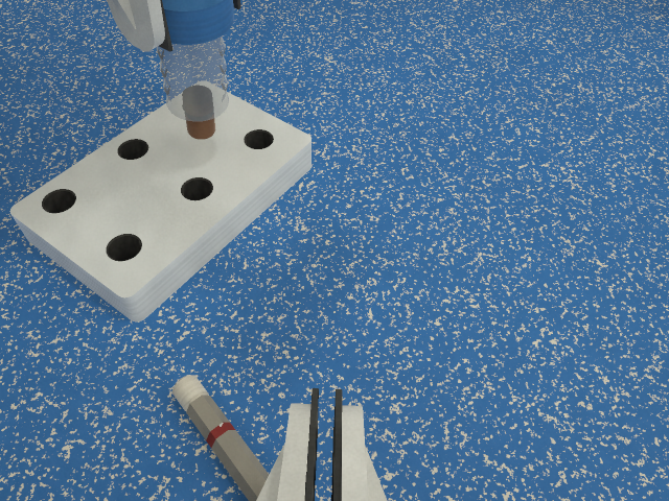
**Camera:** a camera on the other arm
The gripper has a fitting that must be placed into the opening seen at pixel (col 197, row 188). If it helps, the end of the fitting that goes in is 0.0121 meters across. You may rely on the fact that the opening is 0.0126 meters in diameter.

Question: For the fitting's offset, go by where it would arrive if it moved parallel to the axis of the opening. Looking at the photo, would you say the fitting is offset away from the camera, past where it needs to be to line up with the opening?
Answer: Yes

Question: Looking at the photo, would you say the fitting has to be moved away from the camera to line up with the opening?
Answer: No

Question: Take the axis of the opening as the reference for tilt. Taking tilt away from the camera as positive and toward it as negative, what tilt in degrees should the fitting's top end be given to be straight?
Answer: +3.1°

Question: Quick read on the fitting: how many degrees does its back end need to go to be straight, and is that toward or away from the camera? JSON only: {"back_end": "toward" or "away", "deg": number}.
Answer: {"back_end": "away", "deg": 3.1}

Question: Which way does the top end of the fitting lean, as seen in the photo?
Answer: Right

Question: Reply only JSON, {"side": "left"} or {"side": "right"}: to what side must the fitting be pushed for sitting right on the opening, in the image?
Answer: {"side": "left"}

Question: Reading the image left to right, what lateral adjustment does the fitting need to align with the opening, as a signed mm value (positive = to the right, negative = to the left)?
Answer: -7 mm

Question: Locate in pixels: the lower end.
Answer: (201, 130)

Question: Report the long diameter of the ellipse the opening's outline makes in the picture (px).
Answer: 30 px

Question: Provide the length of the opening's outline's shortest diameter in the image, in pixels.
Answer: 21 px

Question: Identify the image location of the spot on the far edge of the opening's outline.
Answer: (194, 178)

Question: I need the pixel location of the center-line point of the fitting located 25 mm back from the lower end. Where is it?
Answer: (195, 83)

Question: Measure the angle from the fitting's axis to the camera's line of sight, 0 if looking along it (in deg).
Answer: 47.2°

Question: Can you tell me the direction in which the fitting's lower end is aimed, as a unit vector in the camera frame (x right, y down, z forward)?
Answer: [-0.10, 0.58, 0.81]

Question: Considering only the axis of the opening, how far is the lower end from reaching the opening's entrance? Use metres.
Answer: 0.013 m

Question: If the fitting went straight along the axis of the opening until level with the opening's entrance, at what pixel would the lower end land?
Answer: (206, 152)

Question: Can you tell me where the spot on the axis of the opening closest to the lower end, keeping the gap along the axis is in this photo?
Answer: (191, 166)

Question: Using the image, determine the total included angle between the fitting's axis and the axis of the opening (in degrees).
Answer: 4.4°
